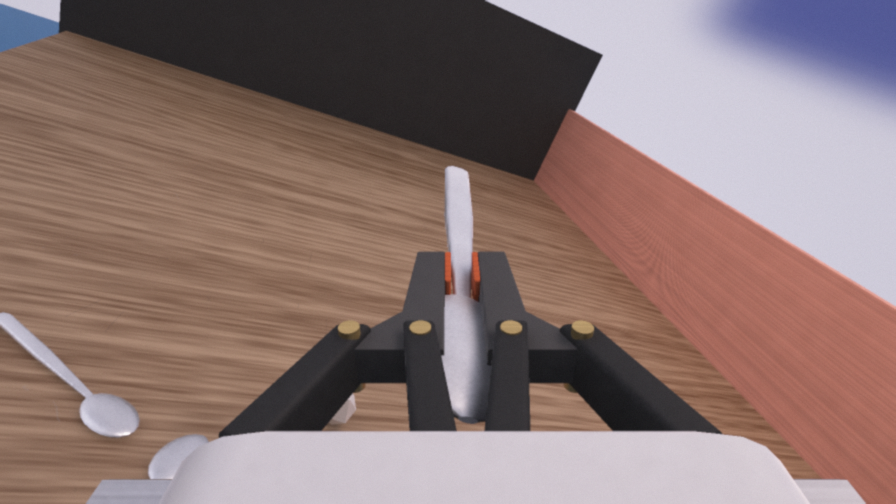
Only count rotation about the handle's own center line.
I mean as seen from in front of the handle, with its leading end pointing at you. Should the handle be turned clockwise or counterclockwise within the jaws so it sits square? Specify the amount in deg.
clockwise, 16°
